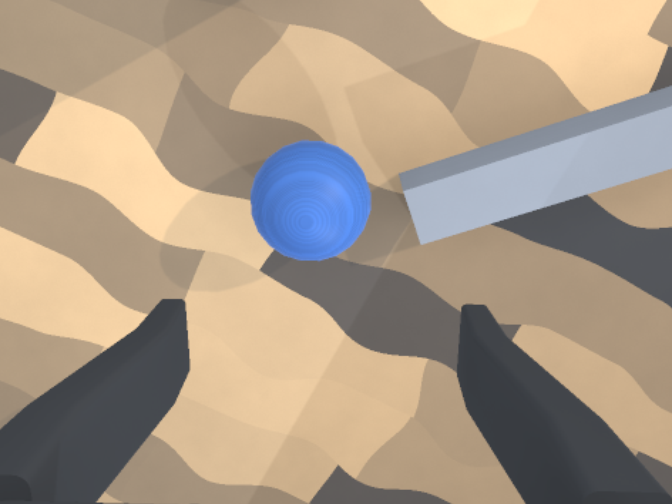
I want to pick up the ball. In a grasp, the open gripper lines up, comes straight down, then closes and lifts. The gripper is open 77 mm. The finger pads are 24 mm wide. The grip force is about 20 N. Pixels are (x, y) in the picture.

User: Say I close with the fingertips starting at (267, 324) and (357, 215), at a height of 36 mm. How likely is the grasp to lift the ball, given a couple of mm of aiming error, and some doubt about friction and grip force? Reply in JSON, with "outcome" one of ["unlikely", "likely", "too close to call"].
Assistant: {"outcome": "unlikely"}
